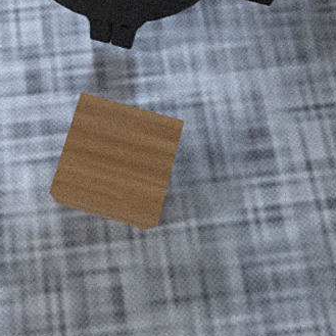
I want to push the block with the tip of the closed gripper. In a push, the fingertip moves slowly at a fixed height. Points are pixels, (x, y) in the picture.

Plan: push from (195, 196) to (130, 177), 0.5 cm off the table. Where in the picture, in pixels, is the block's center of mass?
(115, 166)

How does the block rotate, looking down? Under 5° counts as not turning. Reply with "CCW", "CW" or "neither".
neither
